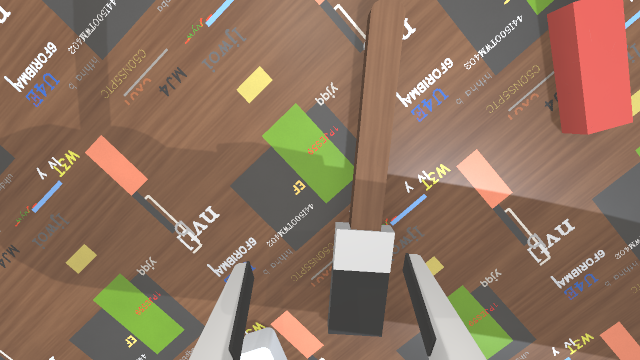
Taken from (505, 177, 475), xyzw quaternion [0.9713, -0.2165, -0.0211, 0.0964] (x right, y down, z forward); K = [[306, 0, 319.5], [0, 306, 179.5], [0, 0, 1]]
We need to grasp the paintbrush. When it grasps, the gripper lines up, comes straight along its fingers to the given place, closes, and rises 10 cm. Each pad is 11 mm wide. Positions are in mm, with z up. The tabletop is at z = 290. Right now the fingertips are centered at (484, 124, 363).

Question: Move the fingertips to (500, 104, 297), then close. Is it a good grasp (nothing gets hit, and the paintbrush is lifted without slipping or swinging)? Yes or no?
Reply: Yes

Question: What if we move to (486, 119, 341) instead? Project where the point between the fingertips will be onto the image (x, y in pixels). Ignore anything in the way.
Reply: (336, 251)
